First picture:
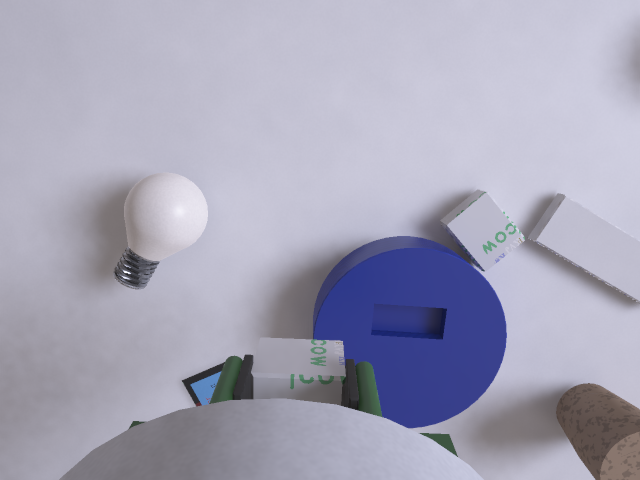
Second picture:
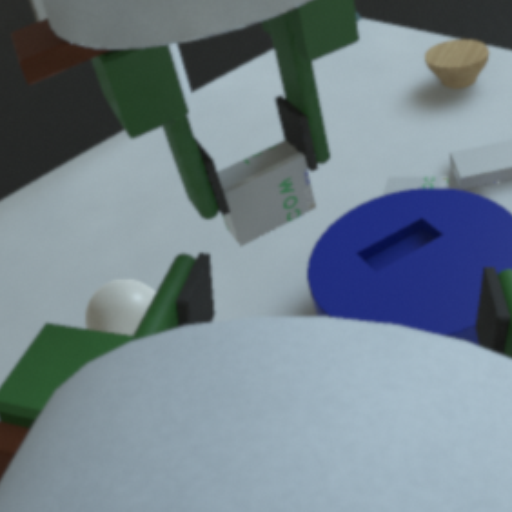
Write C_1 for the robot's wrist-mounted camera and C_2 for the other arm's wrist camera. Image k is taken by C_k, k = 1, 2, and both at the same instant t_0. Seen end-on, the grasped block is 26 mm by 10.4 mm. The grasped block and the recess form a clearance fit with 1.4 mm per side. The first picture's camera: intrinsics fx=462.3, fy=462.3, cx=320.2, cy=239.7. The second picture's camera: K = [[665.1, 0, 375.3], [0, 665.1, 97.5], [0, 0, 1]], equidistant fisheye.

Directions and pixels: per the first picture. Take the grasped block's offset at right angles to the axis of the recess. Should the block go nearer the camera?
No
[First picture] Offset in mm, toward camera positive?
12.8 mm
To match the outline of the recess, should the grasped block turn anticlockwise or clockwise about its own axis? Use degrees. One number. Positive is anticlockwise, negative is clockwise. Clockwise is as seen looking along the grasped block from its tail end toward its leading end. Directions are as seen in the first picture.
-2
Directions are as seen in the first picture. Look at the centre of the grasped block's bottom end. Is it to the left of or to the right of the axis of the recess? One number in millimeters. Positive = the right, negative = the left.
-39.4
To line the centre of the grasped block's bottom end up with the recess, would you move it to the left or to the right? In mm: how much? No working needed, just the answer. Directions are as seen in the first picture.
Right, 39.4 mm
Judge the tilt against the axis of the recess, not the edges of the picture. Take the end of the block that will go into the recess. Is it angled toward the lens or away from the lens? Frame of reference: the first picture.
Toward the lens
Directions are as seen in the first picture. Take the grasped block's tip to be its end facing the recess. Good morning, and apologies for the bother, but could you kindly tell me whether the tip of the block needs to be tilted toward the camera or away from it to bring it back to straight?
Away
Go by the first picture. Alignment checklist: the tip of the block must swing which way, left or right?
left
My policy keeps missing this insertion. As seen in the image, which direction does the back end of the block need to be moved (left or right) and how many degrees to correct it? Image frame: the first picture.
Right, 2 degrees
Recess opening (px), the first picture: (408, 321)
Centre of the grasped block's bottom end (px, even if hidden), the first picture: (301, 352)
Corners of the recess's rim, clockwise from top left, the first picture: (374, 303), (447, 308), (442, 339), (370, 335)
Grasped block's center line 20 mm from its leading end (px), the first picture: (298, 389)
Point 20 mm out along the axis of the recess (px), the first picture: (419, 343)
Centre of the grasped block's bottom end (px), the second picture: (271, 220)
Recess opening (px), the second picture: (399, 244)
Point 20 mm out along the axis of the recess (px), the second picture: (392, 199)
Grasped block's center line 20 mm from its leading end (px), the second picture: (256, 168)
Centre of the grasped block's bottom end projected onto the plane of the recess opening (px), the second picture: (296, 297)
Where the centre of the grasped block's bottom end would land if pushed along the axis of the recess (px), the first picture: (303, 313)
